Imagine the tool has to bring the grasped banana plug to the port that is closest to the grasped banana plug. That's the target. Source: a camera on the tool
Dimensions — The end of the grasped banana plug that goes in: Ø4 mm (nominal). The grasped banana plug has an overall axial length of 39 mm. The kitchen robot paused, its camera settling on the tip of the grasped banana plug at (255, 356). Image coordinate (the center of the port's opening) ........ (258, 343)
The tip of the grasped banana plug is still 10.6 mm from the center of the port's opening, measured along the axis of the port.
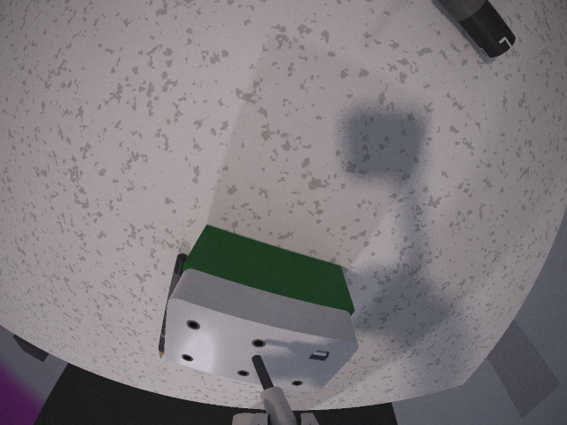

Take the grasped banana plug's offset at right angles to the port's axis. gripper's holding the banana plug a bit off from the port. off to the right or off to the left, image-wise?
to the left
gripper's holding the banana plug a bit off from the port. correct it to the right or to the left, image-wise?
to the right
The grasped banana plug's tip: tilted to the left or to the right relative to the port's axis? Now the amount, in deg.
Left, 21 degrees
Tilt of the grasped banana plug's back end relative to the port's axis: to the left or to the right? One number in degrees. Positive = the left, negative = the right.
-21
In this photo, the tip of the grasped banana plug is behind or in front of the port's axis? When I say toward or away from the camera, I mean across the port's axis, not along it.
In front
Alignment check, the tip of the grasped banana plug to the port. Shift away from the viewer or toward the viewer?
Away
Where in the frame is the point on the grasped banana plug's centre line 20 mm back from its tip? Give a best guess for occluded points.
(272, 396)
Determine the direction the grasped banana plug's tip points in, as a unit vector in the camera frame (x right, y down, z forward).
[-0.36, -0.37, 0.85]
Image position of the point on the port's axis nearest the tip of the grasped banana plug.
(257, 362)
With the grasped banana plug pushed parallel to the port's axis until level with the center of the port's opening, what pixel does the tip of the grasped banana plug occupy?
(257, 337)
